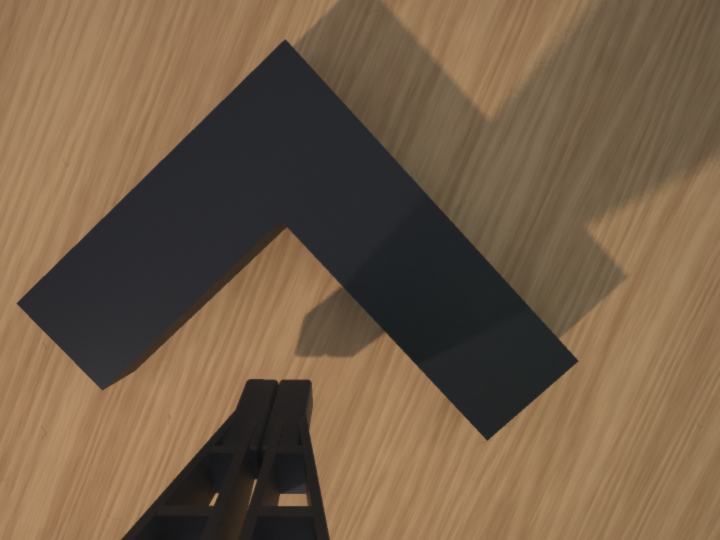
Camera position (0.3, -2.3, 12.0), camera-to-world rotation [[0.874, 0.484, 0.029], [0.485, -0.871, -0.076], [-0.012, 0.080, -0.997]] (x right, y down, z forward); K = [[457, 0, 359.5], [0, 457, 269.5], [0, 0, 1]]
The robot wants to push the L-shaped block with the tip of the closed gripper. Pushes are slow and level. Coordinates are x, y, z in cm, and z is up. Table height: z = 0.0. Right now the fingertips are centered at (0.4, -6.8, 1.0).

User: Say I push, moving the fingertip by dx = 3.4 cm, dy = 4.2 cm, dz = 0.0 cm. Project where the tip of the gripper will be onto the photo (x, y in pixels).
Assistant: (486, 314)

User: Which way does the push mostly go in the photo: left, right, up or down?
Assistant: right

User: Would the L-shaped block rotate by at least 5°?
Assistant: Yes.
